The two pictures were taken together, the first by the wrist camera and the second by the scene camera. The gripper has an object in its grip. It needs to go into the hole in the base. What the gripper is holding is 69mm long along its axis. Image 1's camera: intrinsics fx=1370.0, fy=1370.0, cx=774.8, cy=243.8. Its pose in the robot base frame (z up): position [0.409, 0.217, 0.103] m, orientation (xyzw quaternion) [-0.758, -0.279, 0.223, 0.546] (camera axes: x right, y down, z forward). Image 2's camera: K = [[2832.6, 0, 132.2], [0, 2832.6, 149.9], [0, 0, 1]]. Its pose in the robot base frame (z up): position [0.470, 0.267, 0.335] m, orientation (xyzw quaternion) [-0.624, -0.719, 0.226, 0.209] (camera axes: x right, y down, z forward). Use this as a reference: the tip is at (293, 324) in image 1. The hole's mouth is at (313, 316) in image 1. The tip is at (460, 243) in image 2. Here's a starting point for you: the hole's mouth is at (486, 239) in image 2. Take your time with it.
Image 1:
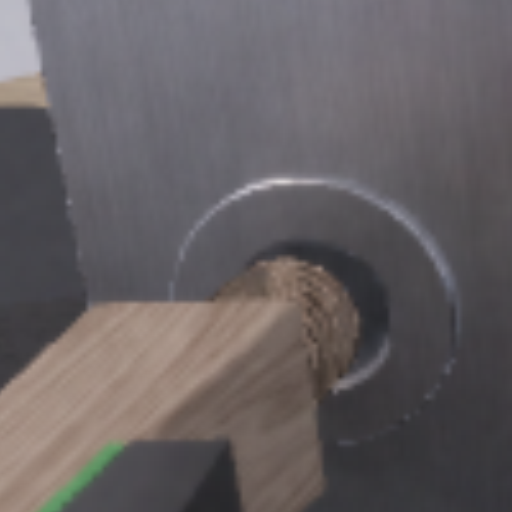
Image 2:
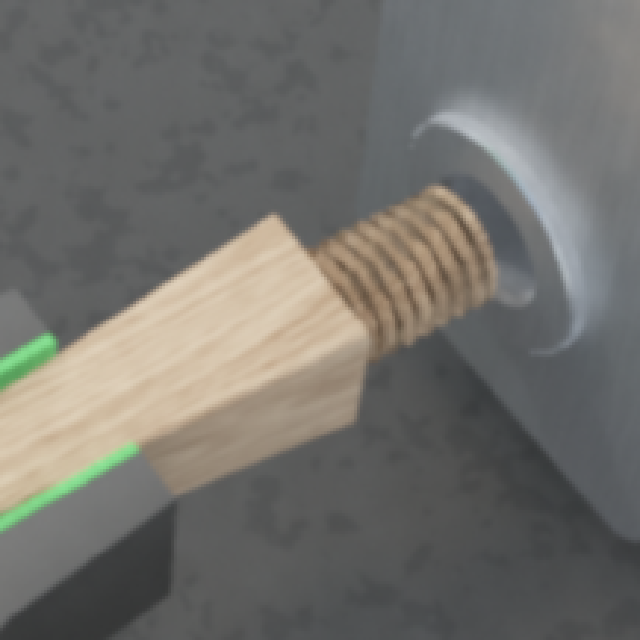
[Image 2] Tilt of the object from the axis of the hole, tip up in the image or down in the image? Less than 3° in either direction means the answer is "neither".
neither
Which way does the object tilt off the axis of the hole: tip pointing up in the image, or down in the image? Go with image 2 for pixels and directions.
down
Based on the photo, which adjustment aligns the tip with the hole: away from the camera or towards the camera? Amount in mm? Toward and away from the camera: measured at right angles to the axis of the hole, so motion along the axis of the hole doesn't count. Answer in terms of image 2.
towards, 0.3 mm
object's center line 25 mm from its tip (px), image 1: (193, 416)
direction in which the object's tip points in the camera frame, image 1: [0.03, -0.28, 0.96]
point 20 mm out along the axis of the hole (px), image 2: (354, 315)
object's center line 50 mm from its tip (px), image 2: (110, 425)
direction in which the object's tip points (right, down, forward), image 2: [0.85, -0.41, 0.34]
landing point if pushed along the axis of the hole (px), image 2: (480, 231)
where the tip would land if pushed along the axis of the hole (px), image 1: (302, 314)
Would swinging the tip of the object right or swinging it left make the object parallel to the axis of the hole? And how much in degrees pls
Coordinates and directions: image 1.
left, 1.8°
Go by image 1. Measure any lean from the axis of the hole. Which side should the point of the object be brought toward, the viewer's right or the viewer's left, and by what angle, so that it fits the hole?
The viewer's left, 1.8°
